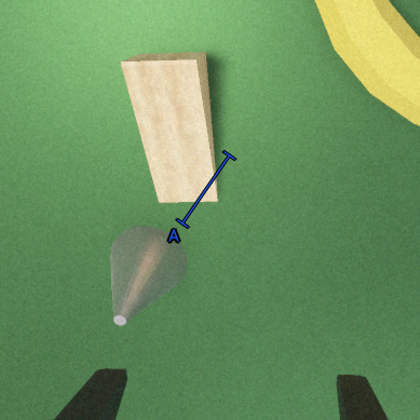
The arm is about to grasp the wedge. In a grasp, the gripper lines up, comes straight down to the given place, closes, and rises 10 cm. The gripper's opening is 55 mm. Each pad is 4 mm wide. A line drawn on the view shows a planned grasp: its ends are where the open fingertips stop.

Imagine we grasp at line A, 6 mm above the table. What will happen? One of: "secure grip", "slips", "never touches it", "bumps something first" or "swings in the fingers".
slips
